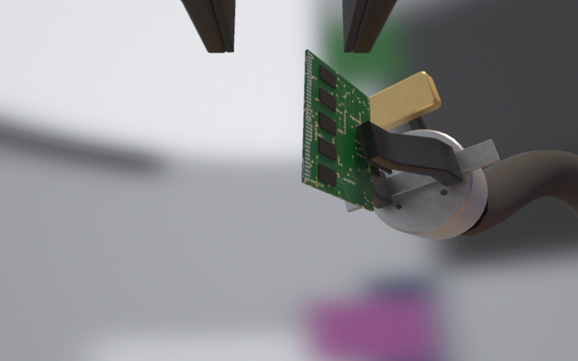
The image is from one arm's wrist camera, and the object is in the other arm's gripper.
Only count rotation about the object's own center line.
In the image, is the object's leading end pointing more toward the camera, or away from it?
toward
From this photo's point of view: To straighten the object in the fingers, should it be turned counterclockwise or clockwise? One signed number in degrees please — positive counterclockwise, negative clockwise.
10
